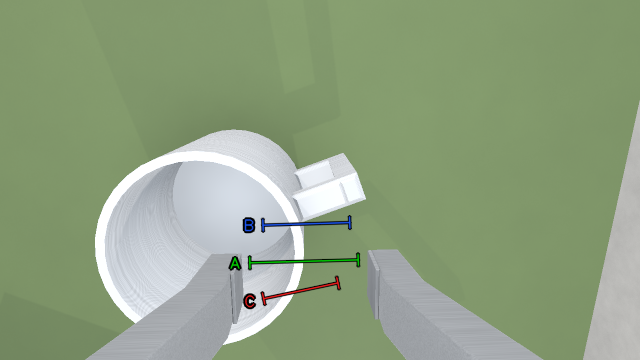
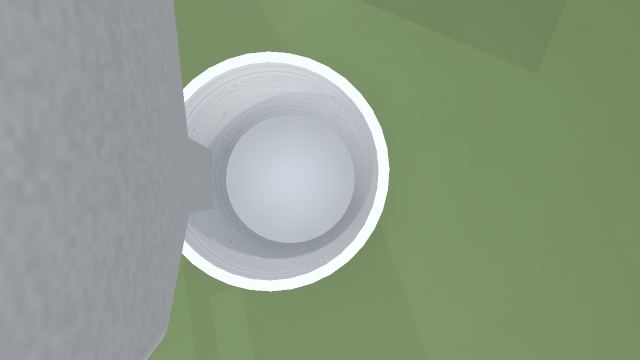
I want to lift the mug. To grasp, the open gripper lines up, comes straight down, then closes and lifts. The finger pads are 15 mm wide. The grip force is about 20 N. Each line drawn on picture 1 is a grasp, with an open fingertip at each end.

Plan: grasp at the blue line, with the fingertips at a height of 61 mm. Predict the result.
It's held firmly, and lifts cleanly.
